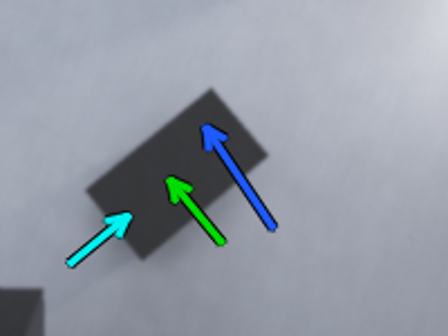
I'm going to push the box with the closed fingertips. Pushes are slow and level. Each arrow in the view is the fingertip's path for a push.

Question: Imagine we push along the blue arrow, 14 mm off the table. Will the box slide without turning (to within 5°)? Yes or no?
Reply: No
